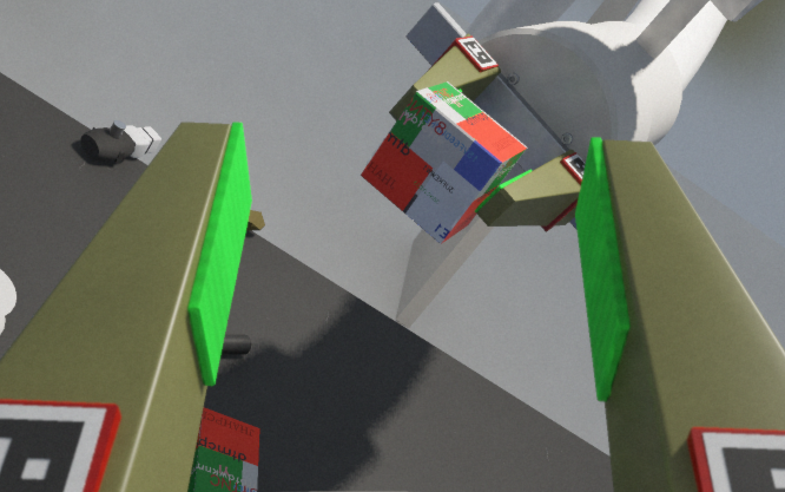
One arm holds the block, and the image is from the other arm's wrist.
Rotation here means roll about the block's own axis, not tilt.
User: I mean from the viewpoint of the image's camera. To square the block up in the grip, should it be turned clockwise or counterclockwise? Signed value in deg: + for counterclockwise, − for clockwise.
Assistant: -8.2

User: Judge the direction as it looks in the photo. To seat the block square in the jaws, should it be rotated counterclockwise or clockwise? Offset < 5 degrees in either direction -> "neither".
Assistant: Clockwise

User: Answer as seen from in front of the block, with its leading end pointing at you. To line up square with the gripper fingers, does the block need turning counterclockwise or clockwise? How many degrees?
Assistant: Clockwise, 8.2 degrees

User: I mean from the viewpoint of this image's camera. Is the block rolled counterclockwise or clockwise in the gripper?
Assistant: Counterclockwise
